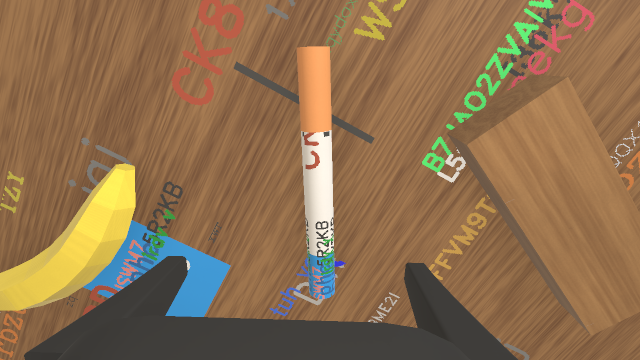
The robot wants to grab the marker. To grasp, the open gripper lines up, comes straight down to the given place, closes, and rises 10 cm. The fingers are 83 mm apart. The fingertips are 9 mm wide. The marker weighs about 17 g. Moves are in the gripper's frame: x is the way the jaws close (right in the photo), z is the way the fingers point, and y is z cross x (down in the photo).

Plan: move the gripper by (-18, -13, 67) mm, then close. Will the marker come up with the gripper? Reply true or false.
true

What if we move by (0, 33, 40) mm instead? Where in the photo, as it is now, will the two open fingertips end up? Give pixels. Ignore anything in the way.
(223, 275) and (381, 280)

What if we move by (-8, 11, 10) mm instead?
(181, 274) and (378, 279)

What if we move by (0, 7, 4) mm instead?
(193, 273) and (400, 279)

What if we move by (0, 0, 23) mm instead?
(206, 236) and (393, 241)
